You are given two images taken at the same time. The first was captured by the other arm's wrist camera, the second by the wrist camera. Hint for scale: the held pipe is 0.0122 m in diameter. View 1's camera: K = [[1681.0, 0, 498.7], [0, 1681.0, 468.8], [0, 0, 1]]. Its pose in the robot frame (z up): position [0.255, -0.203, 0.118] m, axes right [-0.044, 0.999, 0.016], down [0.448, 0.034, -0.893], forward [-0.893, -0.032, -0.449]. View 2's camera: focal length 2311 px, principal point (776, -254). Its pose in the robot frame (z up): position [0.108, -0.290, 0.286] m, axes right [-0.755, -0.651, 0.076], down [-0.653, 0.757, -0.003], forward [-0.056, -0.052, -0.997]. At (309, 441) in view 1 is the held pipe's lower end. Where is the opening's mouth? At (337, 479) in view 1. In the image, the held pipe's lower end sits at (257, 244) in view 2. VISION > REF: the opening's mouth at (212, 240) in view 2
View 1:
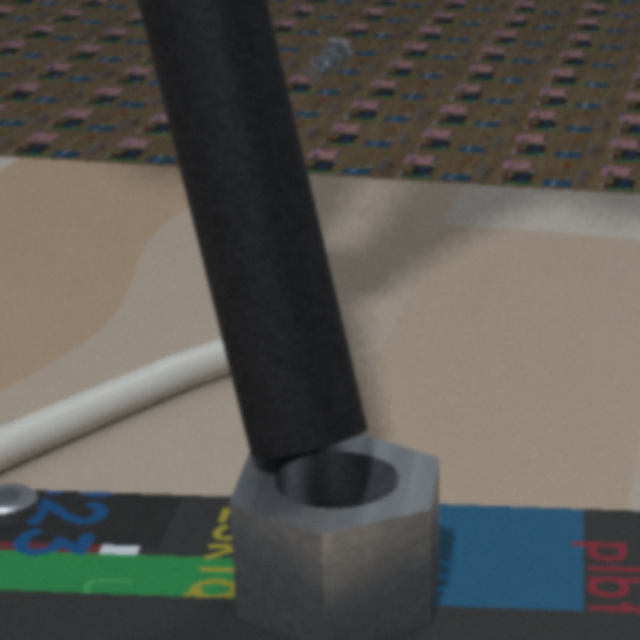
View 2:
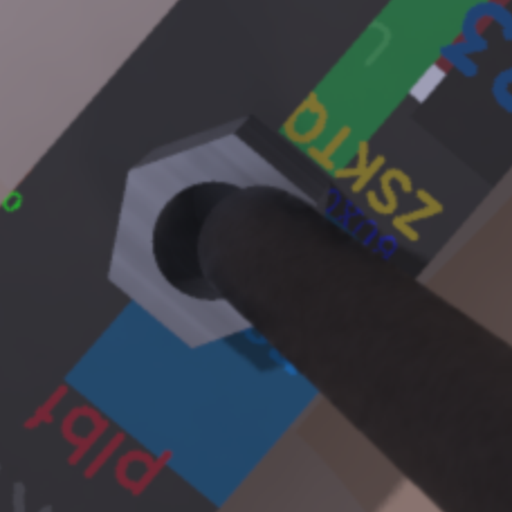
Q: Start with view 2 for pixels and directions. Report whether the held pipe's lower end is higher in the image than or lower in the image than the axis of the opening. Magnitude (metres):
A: 0.0001 m higher
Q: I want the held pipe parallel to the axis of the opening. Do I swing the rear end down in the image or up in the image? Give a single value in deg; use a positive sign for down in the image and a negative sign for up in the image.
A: +0.7
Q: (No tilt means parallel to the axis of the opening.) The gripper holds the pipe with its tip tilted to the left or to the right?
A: The tip is tilted to the left.
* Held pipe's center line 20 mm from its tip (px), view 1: (262, 248)
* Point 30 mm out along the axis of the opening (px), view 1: (328, 189)
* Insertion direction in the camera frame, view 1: [-0.02, 0.89, 0.45]
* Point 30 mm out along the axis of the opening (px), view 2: (158, 309)
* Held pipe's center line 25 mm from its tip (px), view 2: (315, 292)
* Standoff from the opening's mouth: 0.0023 m
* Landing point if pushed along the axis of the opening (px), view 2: (260, 239)
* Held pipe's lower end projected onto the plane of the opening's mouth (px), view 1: (310, 461)
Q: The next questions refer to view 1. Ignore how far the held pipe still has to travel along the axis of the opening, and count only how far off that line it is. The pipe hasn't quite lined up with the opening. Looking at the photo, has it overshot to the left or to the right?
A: It has overshot to the left.
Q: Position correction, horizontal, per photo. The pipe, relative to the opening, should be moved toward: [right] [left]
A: Right
